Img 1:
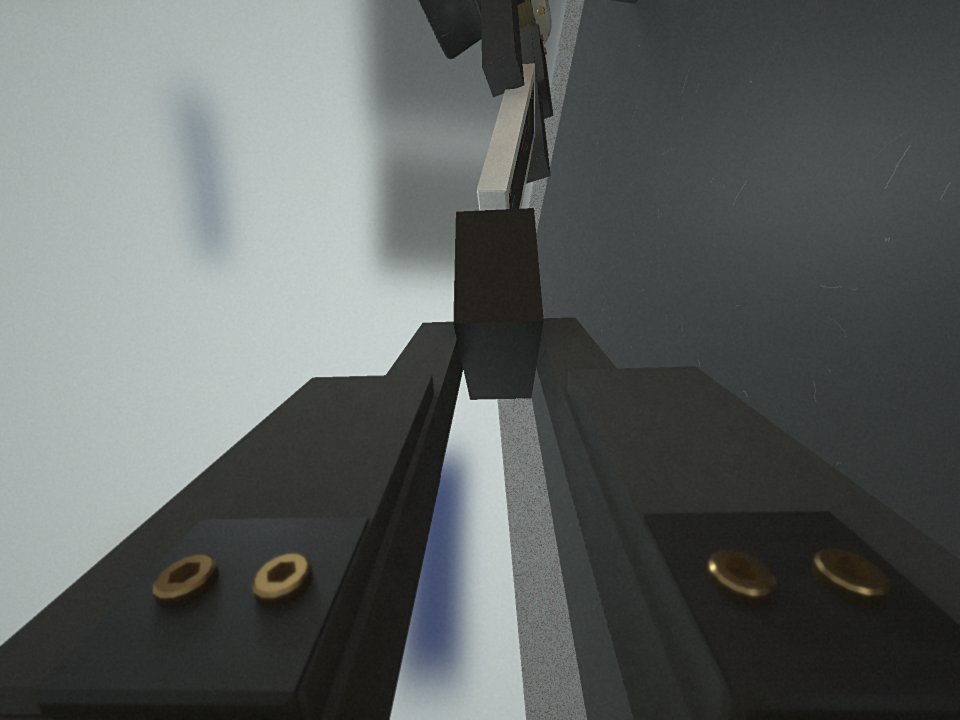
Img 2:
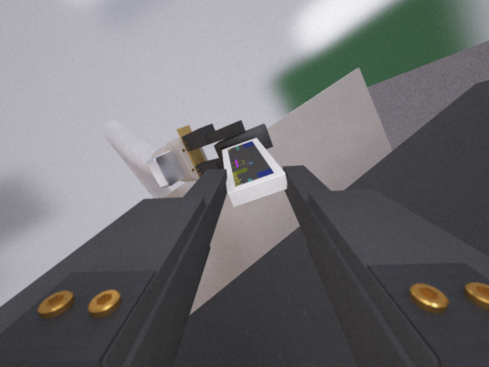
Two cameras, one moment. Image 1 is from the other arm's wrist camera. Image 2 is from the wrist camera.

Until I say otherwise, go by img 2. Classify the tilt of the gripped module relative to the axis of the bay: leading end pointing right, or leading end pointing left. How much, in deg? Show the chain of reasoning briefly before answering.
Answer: Leading end at [240, 148]
50 mm back along its center line: [248, 166]
If it were straight, that would be at [237, 158]
The difference has a component of 10.7 px right
At about 1.31 px/mm, that's 10.7 / 1.31 = 8.2 mm
Its back end leans asin(8.2 / 50) = 9° that way, so its leading end points left
=> Left, 9°
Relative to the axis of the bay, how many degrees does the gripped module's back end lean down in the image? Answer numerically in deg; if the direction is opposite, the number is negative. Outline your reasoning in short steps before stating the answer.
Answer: Leading end at [240, 148]
50 mm back along its center line: [248, 166]
If it were straight, that would be at [237, 158]
The difference has a component of 8.2 px down in the image
At about 1.29 px/mm, that's 8.2 / 1.29 = 6.4 mm
Its back end leans asin(6.4 / 50) = 7° that way, so its leading end points up in the image
=> 7
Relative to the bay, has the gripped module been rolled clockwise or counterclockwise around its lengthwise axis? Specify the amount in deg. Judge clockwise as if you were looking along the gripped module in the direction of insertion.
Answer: Clockwise, 3°
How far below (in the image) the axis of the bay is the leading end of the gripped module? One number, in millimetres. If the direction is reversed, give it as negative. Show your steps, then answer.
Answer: Leading end at [240, 148], bay at [239, 147]
Gap along the axis ≈ 16.9 mm
Pushed straight in, it lands at [241, 146]
Its miss has a component of 1.0 px up in the image
Scale that way ≈ 0.95 px/mm
Offset = 1.0 / 0.95 = 1.1 mm
=> -1.1
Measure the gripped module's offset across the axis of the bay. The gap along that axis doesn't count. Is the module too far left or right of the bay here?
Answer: right
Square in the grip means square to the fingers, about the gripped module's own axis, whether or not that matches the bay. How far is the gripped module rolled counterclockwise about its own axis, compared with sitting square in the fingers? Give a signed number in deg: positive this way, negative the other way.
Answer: 14
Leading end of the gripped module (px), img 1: [494, 231]
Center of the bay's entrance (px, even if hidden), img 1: [495, 261]
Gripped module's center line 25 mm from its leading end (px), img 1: [504, 189]
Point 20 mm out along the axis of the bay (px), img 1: [494, 219]
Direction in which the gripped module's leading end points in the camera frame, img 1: [-0.18, 0.84, -0.51]
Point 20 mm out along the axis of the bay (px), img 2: [237, 150]
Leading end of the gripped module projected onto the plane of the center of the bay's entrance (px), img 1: [496, 266]
